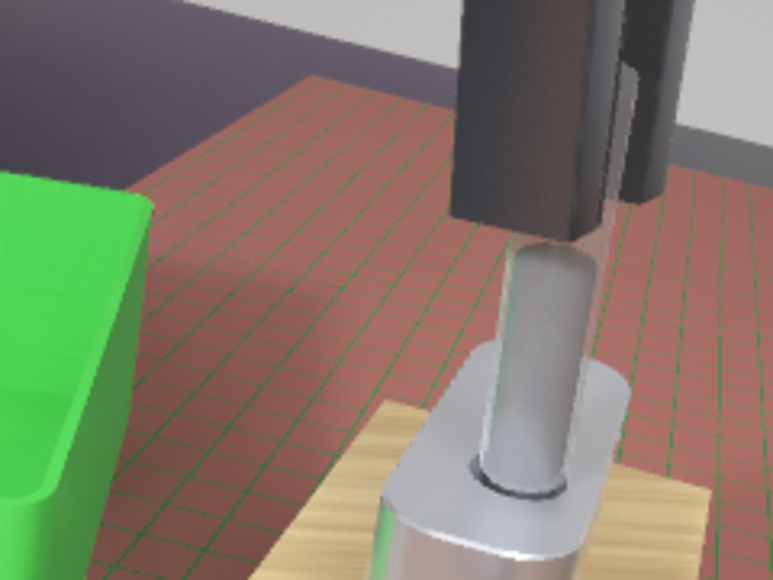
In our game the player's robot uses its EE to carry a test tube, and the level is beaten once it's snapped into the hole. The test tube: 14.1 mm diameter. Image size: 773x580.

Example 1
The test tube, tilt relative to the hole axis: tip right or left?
Right
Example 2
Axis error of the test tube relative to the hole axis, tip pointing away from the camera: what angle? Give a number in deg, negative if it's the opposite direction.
9
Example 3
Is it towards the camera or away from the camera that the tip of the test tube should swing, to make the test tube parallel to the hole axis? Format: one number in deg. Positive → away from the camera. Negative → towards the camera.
-9
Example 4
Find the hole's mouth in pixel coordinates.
(518, 474)
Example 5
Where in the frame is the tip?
(523, 469)
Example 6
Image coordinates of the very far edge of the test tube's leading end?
(528, 446)
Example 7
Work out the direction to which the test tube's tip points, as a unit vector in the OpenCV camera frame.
[-0.14, 0.84, 0.52]
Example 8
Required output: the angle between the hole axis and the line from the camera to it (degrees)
63
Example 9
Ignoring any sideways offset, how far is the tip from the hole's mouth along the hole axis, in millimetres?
1 mm
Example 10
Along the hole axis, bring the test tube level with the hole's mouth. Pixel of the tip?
(522, 476)
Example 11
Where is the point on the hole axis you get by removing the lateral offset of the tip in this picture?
(520, 467)
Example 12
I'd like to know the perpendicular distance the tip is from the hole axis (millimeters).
1
